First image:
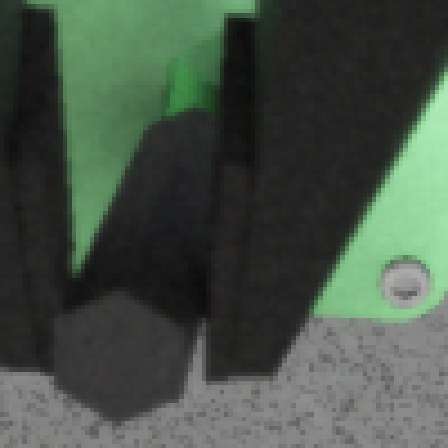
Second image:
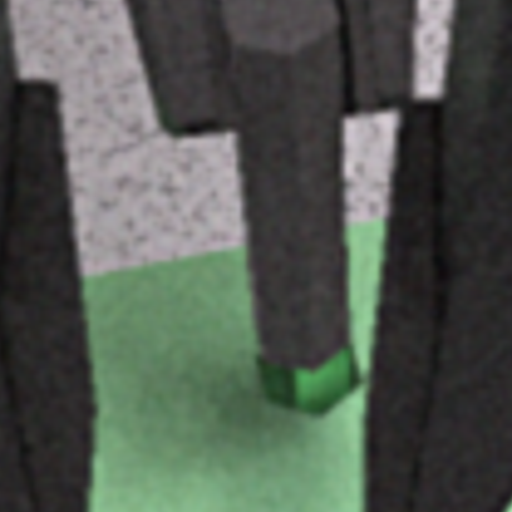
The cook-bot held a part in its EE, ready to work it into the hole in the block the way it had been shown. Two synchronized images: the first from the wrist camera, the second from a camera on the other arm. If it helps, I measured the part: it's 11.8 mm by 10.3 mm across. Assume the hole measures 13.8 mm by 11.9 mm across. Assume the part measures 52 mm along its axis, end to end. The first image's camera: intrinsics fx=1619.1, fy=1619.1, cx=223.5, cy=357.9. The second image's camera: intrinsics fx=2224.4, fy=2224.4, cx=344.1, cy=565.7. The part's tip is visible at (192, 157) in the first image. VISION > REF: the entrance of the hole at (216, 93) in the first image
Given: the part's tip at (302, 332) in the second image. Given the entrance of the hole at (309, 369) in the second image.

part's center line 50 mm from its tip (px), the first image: (122, 348)
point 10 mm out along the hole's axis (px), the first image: (209, 121)
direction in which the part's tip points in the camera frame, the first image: [0.09, -0.42, 0.90]
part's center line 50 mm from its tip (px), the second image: (280, 23)
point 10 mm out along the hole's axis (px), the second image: (308, 323)
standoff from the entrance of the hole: 13.2 mm
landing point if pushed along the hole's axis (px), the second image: (303, 393)
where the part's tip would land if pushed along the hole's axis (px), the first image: (202, 117)
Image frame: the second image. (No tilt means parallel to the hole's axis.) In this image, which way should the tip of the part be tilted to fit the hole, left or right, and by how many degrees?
Left, 1.9 degrees
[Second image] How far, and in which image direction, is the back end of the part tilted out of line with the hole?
1.9° to the left
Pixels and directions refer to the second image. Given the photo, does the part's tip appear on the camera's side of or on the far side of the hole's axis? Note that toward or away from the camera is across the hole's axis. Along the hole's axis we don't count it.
camera's side
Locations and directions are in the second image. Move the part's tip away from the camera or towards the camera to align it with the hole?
away
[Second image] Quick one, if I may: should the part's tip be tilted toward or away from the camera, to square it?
Away
